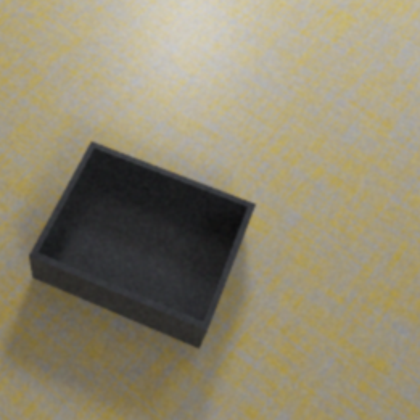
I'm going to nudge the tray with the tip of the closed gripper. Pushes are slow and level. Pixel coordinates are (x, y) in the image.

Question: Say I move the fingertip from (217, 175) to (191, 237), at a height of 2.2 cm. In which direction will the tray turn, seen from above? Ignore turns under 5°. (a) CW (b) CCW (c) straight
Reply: a
